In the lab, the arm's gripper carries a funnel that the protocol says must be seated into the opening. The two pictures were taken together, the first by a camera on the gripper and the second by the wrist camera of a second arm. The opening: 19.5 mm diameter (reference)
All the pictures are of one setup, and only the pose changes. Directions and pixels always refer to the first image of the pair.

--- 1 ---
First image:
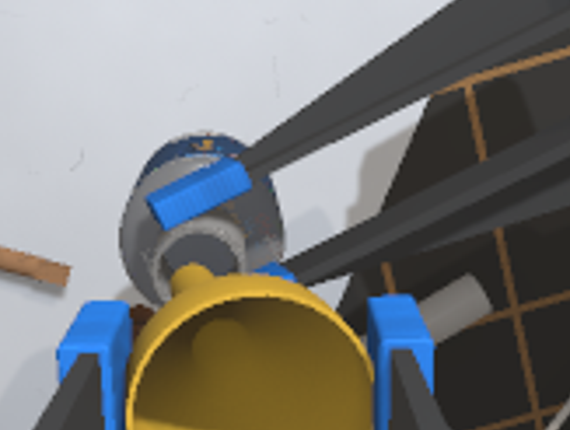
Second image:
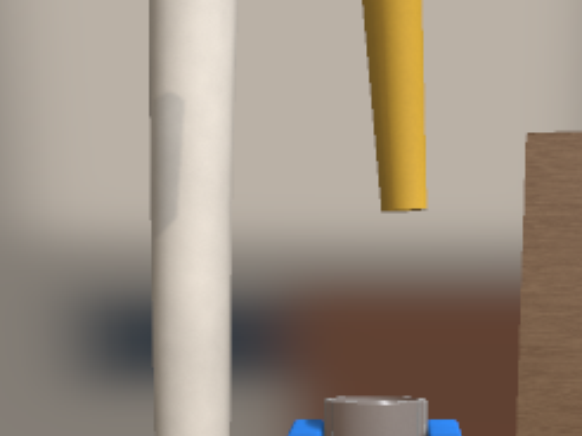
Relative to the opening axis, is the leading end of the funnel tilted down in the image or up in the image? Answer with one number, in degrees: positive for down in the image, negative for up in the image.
0

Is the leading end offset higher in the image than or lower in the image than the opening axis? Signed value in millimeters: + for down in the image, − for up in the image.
-6.6

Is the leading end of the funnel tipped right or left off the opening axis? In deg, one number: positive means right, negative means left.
-8
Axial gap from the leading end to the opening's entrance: 39.6 mm

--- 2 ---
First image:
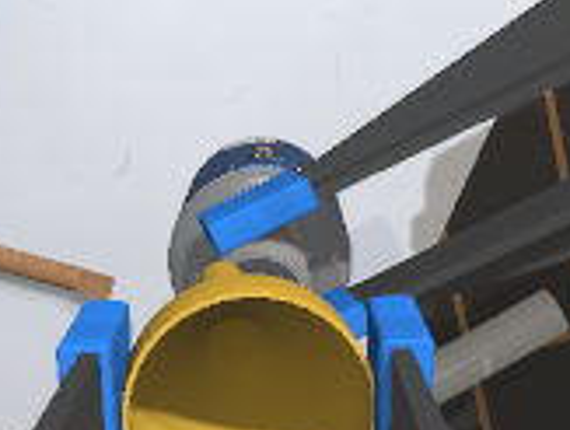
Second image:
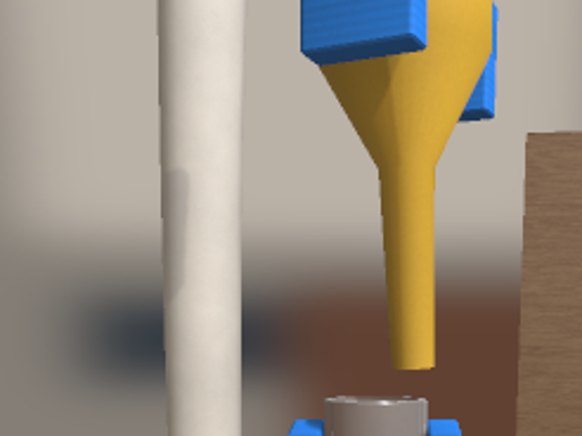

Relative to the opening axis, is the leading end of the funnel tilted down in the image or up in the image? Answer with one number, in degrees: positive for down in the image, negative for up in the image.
0

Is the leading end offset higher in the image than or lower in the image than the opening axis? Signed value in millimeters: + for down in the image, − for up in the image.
-5.8

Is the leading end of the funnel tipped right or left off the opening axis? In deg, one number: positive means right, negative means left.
-6
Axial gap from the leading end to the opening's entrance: 6.9 mm

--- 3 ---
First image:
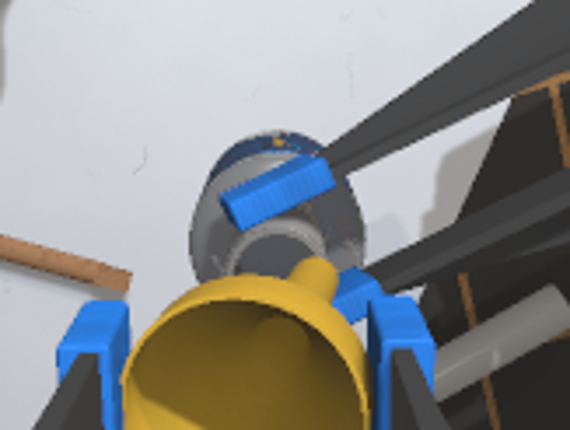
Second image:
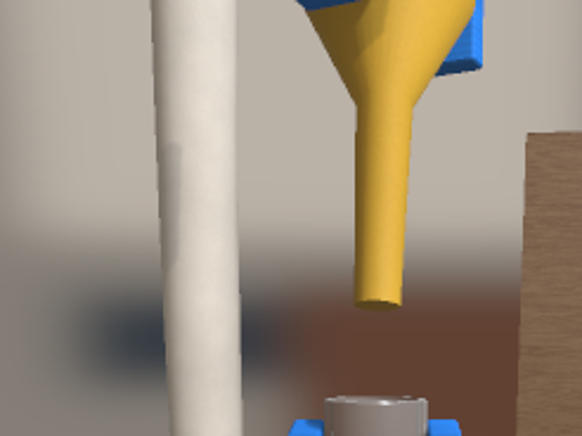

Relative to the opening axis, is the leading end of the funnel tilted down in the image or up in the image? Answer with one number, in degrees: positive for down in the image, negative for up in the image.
-2

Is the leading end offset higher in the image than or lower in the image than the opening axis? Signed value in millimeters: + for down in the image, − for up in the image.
-4.1

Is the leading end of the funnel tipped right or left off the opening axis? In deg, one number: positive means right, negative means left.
+10
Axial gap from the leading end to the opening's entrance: 19.5 mm

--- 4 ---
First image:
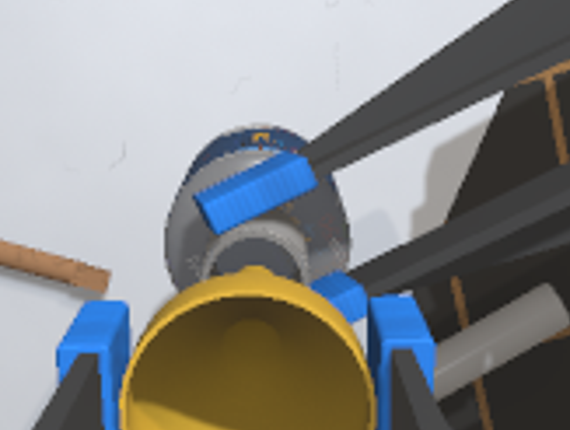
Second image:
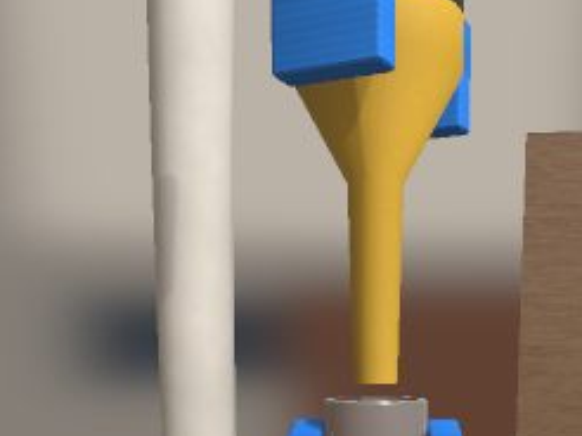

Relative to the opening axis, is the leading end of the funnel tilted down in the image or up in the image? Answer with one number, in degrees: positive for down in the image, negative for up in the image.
0

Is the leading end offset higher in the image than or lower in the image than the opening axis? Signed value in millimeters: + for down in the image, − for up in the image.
0.0

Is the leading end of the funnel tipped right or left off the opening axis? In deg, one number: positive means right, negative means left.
0
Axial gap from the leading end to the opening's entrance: 3.5 mm

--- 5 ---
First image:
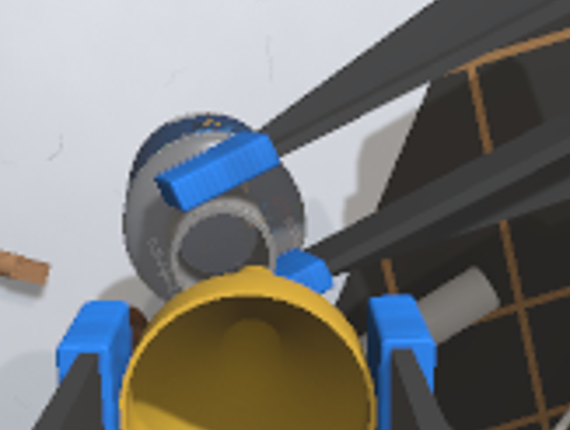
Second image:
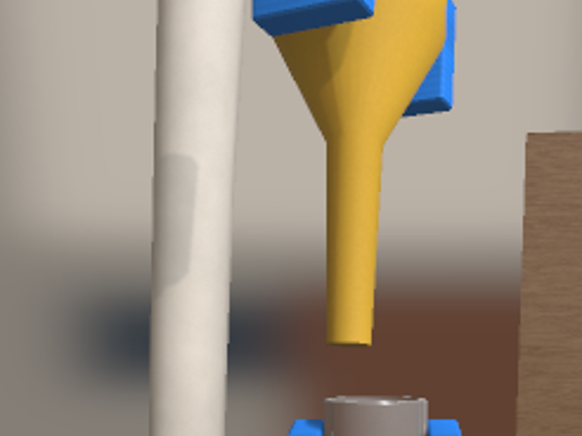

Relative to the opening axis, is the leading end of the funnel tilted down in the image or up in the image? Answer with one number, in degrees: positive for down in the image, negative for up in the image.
-1

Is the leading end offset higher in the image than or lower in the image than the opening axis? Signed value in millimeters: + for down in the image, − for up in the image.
+3.6

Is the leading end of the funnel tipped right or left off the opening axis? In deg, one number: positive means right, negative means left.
+5
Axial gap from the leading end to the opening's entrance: 11.7 mm
